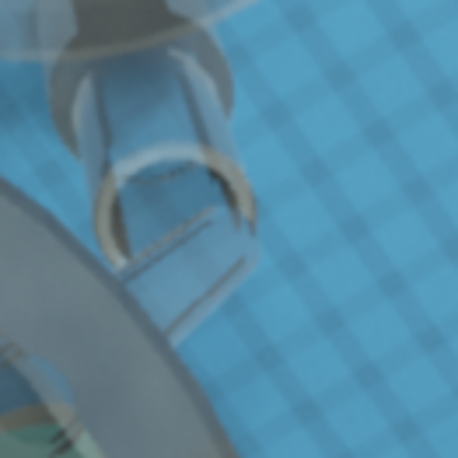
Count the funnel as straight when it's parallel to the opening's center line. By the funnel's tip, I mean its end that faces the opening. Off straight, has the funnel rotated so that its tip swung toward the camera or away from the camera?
Away from the camera
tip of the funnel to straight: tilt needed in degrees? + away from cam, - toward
-14°
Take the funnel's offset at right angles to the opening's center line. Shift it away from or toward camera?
Away
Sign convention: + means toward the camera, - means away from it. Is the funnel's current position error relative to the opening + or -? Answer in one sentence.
The error is +.
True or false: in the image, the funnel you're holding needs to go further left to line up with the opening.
True
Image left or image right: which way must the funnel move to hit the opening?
Image left
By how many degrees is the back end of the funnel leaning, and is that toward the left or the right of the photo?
23°, toward the left.
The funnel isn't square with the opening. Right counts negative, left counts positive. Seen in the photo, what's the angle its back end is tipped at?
23°
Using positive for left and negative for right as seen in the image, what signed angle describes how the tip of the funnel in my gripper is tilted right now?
-23°
